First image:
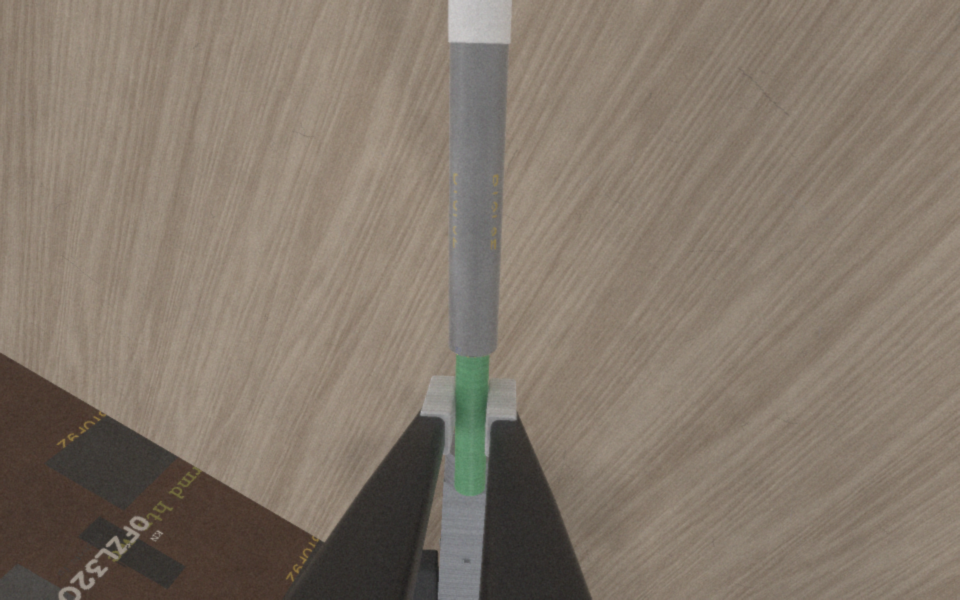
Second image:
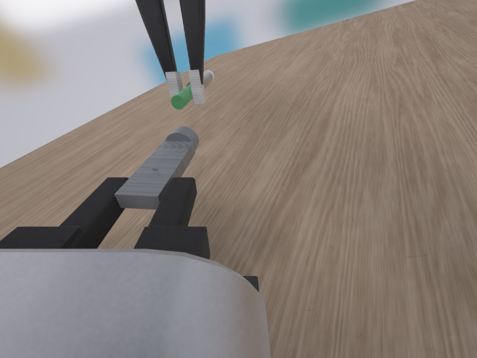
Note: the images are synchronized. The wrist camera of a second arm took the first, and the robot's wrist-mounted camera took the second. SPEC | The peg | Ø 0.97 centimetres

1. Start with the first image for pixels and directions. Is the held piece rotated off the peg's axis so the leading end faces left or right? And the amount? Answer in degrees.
3° right
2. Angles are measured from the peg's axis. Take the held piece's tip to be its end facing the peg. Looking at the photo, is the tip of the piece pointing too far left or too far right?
It's pointing too far right.
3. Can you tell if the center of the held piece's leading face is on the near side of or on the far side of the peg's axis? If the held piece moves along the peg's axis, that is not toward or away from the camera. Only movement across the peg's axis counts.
far side
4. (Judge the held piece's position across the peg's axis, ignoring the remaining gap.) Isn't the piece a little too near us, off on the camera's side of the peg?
No
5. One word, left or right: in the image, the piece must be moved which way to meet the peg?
left
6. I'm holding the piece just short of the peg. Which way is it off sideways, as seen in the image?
Right.
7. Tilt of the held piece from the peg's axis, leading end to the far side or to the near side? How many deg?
0°
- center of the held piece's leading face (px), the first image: x=475, y=445
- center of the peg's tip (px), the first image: x=469, y=485
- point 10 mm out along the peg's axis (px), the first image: x=469, y=510
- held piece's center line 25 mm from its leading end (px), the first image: x=470, y=500
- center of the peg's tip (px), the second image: x=177, y=102
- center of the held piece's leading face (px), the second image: x=185, y=139
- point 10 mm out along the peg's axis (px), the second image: x=173, y=106
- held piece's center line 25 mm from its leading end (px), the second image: x=174, y=154
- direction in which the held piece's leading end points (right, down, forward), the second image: [0.07, -0.57, 0.82]
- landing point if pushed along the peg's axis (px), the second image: x=186, y=137
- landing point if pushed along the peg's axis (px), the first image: x=475, y=437
